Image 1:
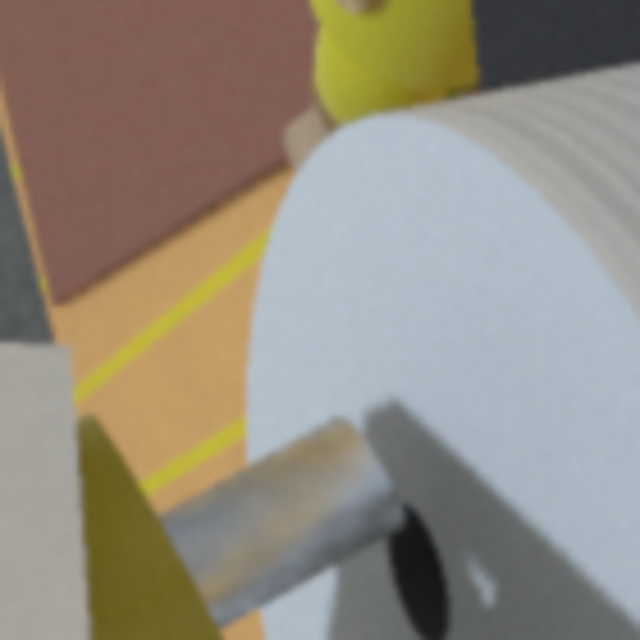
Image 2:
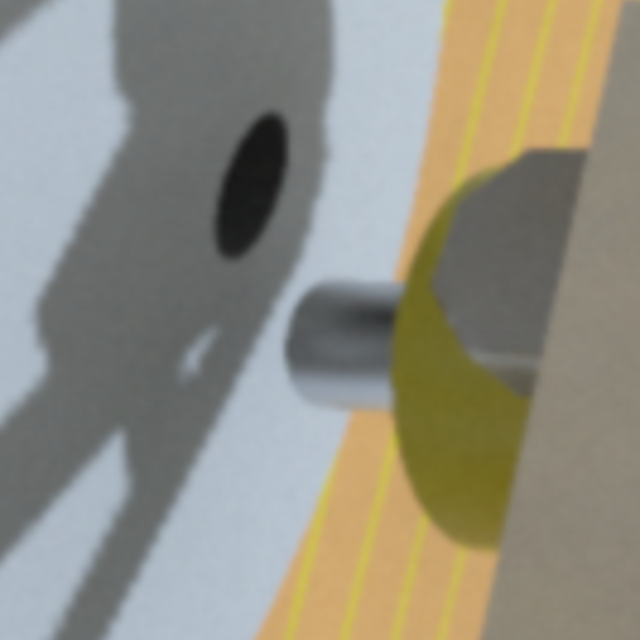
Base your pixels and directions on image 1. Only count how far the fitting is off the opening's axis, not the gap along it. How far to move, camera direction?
6.9 mm away from the camera.
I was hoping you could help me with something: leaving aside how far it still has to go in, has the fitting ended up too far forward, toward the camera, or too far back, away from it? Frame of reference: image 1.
forward
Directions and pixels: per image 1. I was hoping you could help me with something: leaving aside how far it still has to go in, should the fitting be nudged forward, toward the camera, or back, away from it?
back
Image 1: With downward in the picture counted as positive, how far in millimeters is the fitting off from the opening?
-5.5 mm
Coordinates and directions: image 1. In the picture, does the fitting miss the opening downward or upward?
It misses upward in the picture.
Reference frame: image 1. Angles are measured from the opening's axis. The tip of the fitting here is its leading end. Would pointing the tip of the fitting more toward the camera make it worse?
Yes
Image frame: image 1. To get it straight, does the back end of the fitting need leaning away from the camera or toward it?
Toward the camera
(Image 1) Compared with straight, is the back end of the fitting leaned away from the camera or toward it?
Away from the camera
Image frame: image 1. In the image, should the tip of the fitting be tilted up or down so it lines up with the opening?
down
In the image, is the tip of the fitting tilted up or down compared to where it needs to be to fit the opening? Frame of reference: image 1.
up
